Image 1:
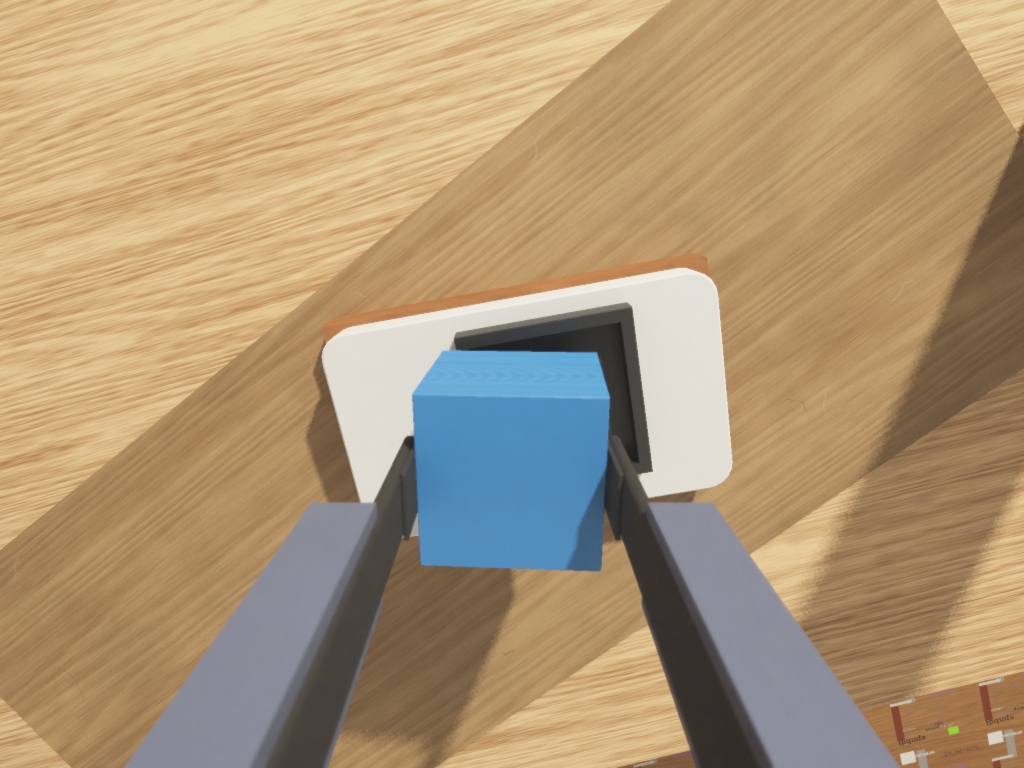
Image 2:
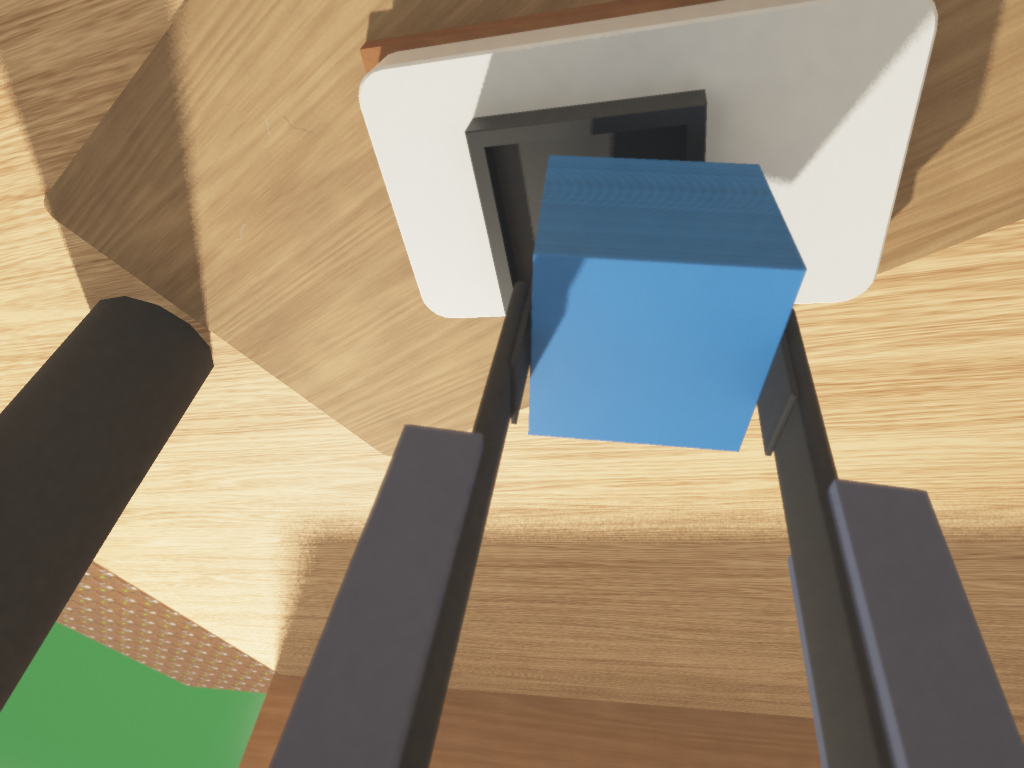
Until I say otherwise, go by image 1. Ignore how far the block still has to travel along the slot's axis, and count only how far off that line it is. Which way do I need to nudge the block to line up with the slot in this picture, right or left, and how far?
Right, 14.6 mm
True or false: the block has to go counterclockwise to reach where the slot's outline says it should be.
True.
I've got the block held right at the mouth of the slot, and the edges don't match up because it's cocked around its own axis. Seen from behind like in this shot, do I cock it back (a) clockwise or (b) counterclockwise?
b
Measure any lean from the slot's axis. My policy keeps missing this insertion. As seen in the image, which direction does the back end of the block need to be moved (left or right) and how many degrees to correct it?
Right, 4 degrees
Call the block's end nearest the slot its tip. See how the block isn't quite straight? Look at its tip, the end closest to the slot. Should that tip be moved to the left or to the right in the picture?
Left
